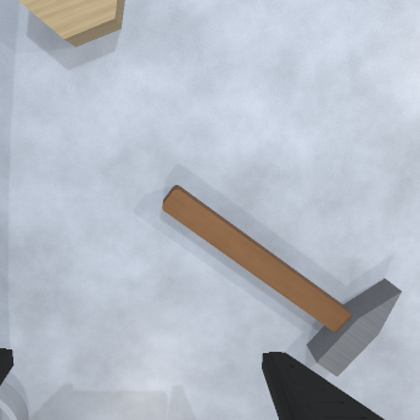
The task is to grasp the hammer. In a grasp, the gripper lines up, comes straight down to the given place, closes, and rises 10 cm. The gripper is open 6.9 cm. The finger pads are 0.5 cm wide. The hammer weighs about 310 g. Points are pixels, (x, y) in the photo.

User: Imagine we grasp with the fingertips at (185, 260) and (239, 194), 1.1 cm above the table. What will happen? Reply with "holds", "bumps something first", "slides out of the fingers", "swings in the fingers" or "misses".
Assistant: swings in the fingers
